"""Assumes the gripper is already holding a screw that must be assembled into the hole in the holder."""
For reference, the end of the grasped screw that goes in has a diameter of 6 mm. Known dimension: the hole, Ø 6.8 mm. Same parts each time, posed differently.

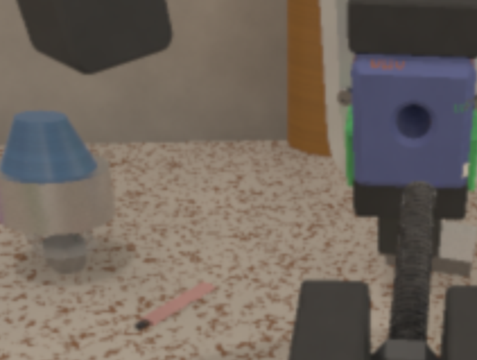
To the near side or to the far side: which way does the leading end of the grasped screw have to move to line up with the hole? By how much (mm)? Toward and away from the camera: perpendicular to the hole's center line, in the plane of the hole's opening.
4.0 mm to the near side
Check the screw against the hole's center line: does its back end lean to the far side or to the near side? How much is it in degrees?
10 degrees to the far side

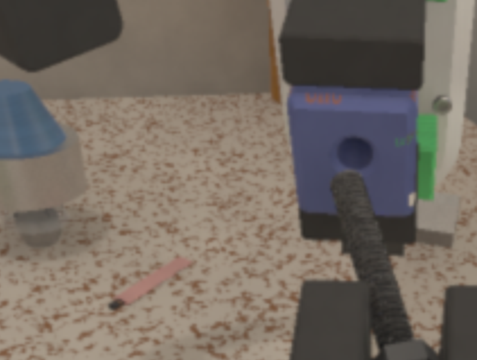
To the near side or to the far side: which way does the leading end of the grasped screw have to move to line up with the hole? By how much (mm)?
2.4 mm to the far side
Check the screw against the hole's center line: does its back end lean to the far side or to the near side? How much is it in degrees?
7 degrees to the far side

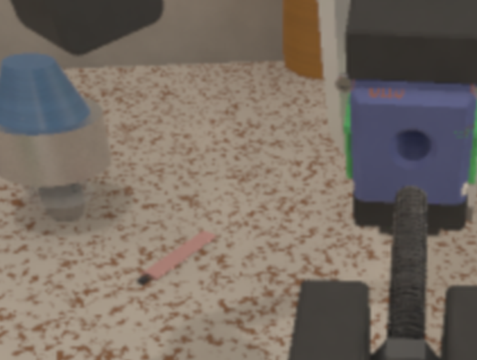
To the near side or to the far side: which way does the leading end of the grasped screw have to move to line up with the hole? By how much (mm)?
0.0 mm
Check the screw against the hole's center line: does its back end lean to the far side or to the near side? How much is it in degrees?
0 degrees

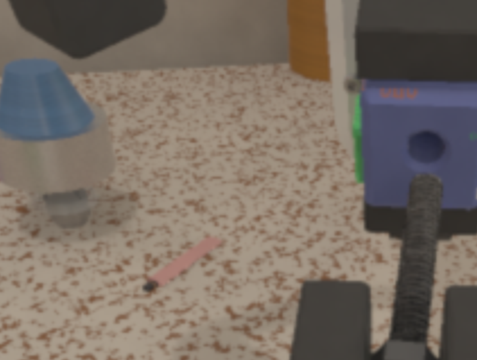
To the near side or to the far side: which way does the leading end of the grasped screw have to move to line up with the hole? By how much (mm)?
0.2 mm to the near side
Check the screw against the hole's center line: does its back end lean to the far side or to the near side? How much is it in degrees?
5 degrees to the far side

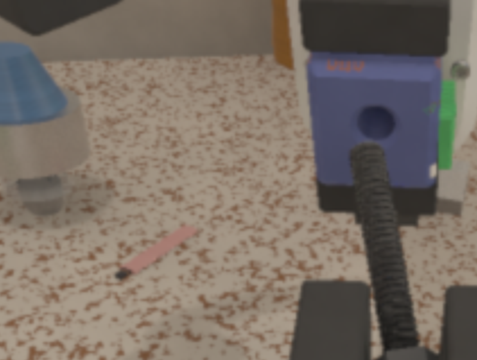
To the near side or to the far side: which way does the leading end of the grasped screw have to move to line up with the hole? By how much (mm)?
3.5 mm to the far side
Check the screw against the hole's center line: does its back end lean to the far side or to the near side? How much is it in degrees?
17 degrees to the far side

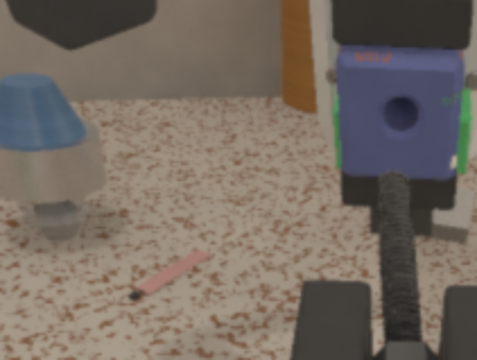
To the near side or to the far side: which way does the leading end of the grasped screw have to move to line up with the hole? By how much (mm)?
2.6 mm to the near side
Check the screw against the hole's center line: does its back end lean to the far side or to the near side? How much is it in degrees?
9 degrees to the far side

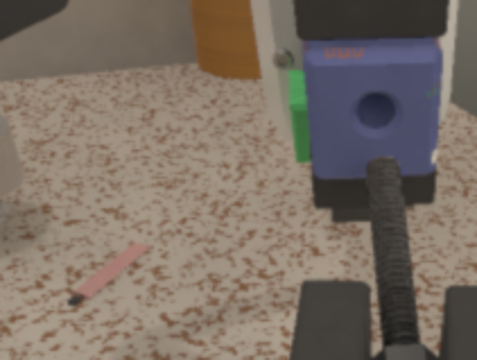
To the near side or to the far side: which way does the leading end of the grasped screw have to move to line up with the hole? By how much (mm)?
3.8 mm to the near side
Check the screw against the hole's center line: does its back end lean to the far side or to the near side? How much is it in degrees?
12 degrees to the far side

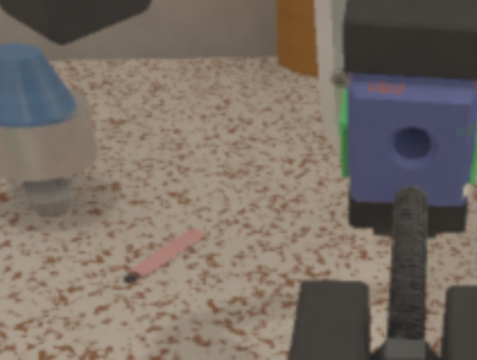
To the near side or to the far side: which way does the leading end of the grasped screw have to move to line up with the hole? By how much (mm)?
4.1 mm to the near side
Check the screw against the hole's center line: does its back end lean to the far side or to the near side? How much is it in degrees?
0 degrees
